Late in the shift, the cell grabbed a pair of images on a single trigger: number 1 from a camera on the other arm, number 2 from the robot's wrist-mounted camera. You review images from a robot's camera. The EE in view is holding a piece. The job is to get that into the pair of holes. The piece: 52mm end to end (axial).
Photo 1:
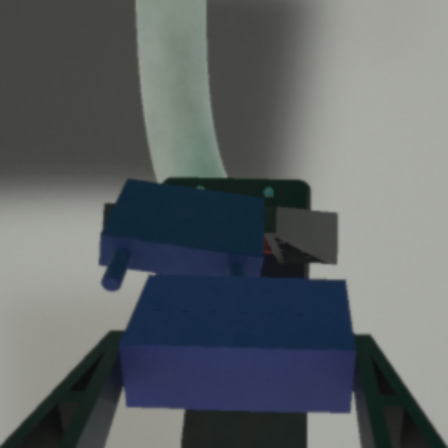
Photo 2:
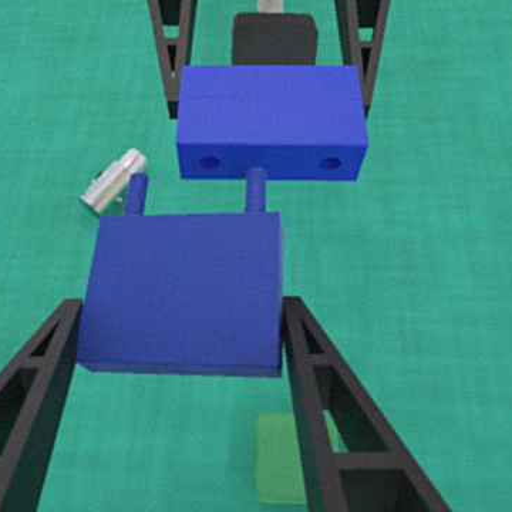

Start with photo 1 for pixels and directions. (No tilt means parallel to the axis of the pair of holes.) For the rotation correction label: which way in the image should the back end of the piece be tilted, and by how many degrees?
Right, 3°
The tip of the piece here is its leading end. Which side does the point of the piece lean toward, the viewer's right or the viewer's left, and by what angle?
The viewer's right, 3°
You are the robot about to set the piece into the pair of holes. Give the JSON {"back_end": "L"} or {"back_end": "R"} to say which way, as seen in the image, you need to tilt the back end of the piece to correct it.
{"back_end": "R"}
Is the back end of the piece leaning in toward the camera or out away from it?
toward
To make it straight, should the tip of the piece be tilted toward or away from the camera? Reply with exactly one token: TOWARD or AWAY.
TOWARD
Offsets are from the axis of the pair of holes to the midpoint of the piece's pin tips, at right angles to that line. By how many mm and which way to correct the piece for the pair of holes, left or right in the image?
19.6 mm right
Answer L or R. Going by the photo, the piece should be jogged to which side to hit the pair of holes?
R
